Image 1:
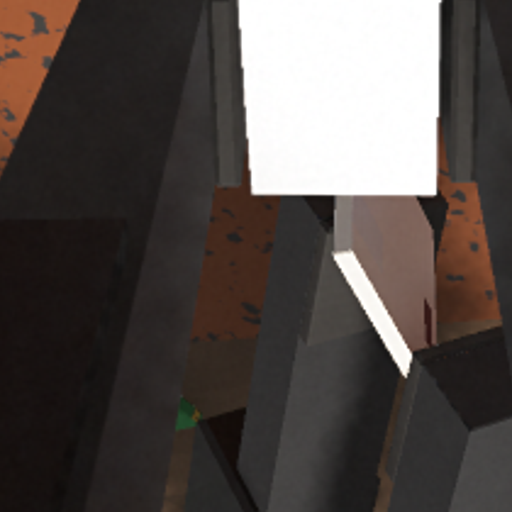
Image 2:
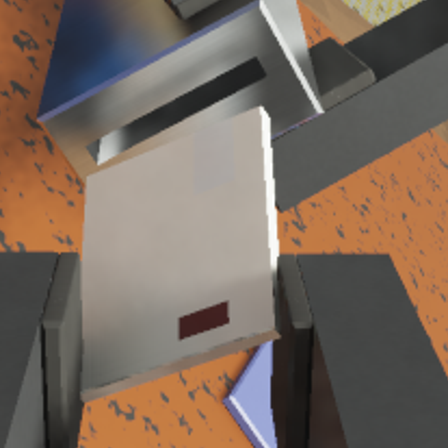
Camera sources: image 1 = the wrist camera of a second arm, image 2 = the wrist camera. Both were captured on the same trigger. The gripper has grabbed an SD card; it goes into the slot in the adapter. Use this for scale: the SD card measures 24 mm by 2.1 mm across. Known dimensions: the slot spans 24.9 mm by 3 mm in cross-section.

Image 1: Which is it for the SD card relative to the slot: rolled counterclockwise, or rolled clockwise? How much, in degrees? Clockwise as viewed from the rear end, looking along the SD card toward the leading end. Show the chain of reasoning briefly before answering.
Across its leading end, its midline runs from (335, 161) to (353, 157)
Matched to the slot, that would run from (335, 161) to (353, 157)
So it's rolled about 0°
So: 0 degrees

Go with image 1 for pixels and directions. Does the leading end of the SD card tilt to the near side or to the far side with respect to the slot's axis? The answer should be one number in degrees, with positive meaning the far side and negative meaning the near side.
-9

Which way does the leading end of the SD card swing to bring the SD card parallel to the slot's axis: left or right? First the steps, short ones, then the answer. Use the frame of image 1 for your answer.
Leading end at (344, 159)
30 mm back along its center line: (423, 306)
If it were straight, that would be at (349, 347)
The difference has a component of 75.7 px right
At about 8.25 px/mm, that's 75.7 / 8.25 = 9.2 mm
Its rear end leans asin(9.2 / 30) = 18° that way, so its leading end points left
So: Right

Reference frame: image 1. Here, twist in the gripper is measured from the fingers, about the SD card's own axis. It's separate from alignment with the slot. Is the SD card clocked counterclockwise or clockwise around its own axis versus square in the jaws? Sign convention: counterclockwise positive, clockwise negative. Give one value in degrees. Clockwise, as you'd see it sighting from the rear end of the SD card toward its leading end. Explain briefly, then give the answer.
Across its leading end, its midline runs from (335, 161) to (353, 157)
Square in the fingers, that would run from (336, 165) to (352, 154)
So it's rolled about 30° counterclockwise
So: 30

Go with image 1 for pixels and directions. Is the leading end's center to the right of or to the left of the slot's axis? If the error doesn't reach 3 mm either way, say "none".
none

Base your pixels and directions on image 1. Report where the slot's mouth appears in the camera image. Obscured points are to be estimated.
(341, 88)

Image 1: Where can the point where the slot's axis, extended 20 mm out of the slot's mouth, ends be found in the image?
(344, 227)

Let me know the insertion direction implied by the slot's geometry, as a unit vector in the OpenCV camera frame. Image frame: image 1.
[-0.01, -0.84, -0.54]

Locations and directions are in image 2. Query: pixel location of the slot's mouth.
(175, 111)

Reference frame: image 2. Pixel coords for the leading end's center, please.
(175, 146)

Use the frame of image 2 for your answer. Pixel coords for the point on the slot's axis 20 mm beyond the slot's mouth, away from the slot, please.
(174, 184)

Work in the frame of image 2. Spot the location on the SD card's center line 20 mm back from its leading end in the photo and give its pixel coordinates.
(176, 276)

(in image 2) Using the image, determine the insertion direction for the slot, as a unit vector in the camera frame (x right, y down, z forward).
[-0.05, -0.53, 0.85]

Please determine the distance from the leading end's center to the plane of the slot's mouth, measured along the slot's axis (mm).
9.9

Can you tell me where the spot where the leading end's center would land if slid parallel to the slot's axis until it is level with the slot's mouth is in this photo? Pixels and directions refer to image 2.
(175, 112)

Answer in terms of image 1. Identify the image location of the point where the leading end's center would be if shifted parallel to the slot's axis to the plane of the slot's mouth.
(342, 88)
